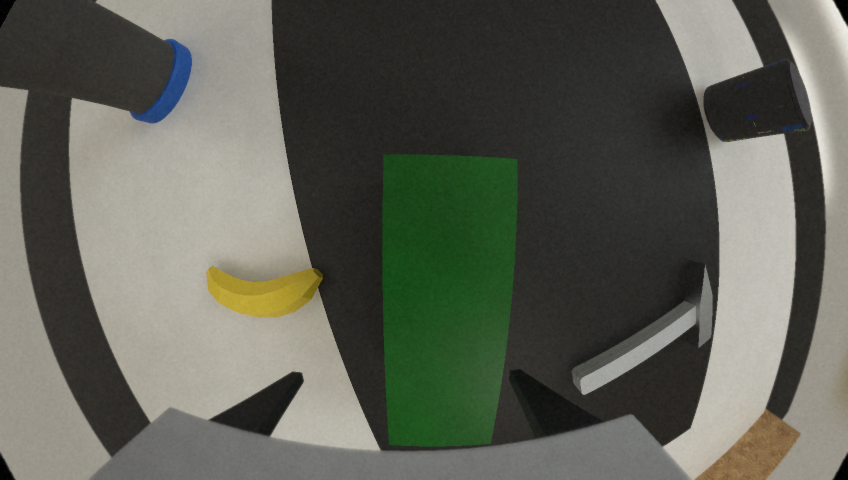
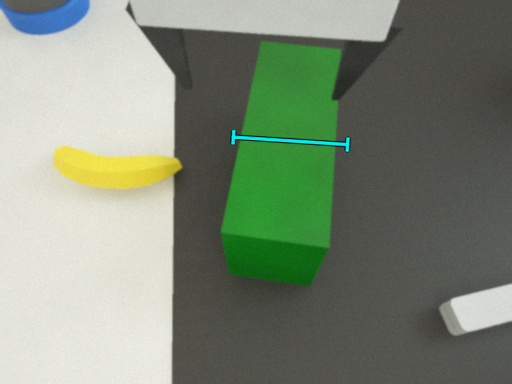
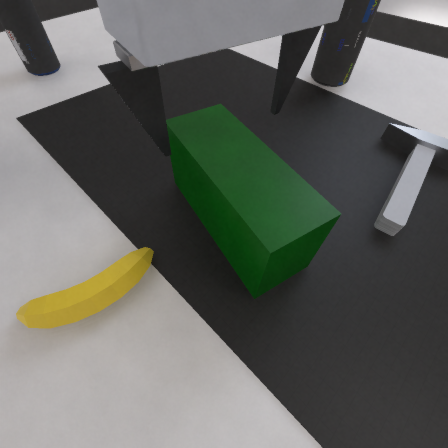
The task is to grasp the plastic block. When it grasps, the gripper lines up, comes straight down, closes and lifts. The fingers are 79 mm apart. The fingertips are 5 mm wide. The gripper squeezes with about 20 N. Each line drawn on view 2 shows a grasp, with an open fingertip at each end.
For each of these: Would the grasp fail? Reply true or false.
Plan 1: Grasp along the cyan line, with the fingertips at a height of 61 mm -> false
